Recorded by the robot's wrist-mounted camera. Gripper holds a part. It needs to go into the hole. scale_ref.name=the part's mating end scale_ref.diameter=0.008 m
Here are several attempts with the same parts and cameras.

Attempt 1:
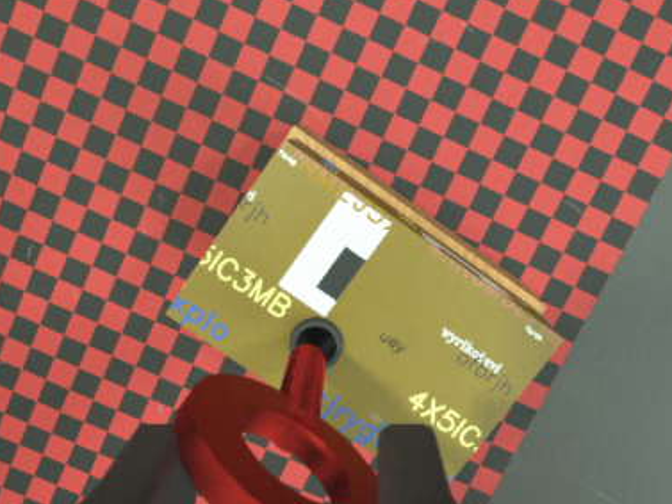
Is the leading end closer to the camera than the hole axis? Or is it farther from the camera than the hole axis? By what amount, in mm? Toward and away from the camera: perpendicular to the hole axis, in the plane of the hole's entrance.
Farther, 0.6 mm
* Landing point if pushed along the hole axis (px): (309,347)
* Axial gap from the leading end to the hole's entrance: 9.5 mm

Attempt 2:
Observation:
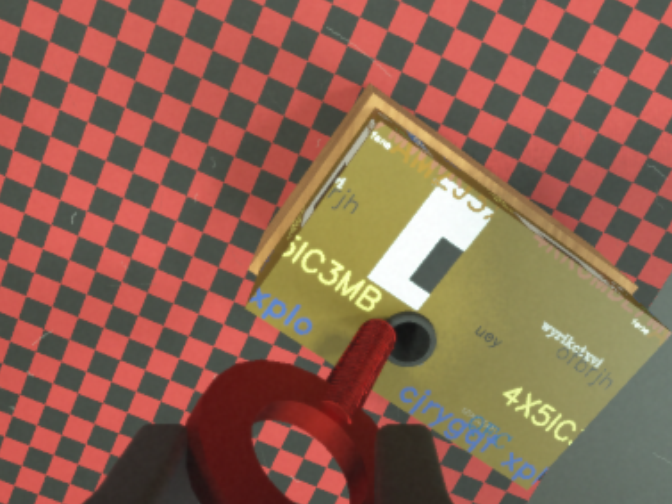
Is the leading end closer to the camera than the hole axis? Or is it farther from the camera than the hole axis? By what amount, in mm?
Closer, 3.1 mm
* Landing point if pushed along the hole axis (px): (377,332)
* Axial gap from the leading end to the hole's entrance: 1.5 mm
